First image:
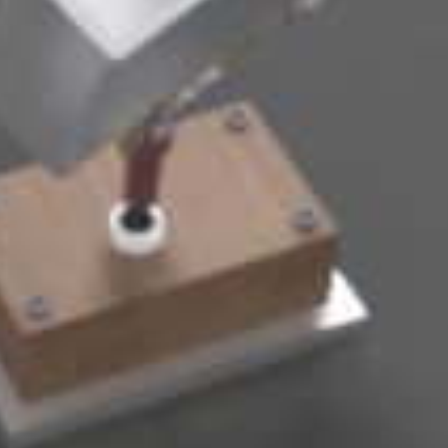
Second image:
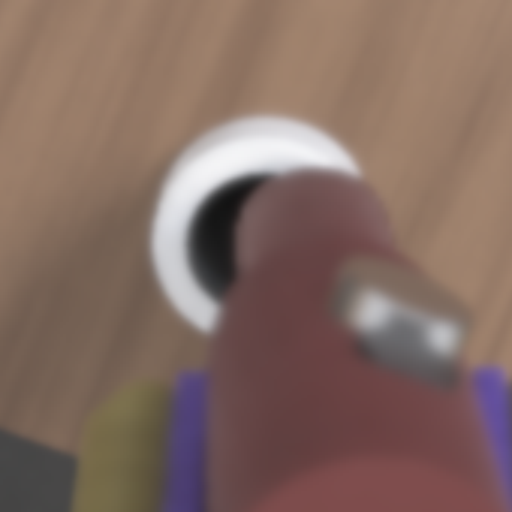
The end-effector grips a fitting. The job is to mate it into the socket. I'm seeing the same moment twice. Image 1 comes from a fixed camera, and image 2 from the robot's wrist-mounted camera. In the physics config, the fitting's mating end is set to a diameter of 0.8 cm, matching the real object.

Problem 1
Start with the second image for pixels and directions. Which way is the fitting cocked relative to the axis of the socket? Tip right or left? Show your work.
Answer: Tip at (314, 236)
30 mm back along its center line: (353, 485)
If it were straight, that would be at (306, 484)
The difference has a component of 47.0 px right
At about 25.41 px/mm, that's 47.0 / 25.41 = 1.8 mm
Its back end leans asin(1.8 / 30) = 3° that way, so its tip points left
Final answer: Left
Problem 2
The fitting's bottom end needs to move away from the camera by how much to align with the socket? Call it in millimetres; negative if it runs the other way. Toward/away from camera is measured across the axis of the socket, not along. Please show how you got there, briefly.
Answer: The second image: tip at (314, 236), socket at (262, 245)
The first image: tip at (140, 197), socket at (136, 220)
Let g be the gap along the axis, d the offset away from the second image's camera, and s the offset to the right in the second image
s ≈ 2.7 mm
In the second image it looks -0.7 mm out along the axis: 0.33 g + 0.94 d - 0.03 s = -0.7
In the first image it looks 5.0 mm out along the axis: 0.68 g - 0.51 d + 0.53 s = 5.0
Solving: g = 3.8 mm, d = -2.0 mm
Final answer: 2.0
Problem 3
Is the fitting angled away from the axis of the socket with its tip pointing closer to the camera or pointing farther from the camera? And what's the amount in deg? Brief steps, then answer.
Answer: Tip at (314, 236)
30 mm back along its center line: (353, 485)
If it were straight, that would be at (306, 484)
The difference has a component of 0.2 px closer to the camera
At about 23.79 px/mm, that's 0.2 / 23.79 = 0.0 mm
Its back end leans asin(0.0 / 30) = 0° that way
Final answer: 0°
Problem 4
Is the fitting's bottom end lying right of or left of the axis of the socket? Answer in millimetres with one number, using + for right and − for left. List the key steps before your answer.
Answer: Tip at (314, 236), socket at (262, 245)
Gap along the axis ≈ 3.7 mm
Pushed straight in, it lands at (315, 213)
Its miss has a component of 50.7 px right
Scale that way ≈ 18.67 px/mm
Offset = 50.7 / 18.67 = 2.7 mm
Final answer: 2.7
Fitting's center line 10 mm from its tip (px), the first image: (143, 164)
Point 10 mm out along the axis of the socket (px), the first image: (138, 188)
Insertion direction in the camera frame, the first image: [0.01, 0.79, 0.62]
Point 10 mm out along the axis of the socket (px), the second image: (255, 311)
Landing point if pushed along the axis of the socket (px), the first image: (139, 209)
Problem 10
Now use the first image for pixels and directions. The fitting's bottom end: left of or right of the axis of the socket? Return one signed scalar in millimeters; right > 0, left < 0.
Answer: 0.5
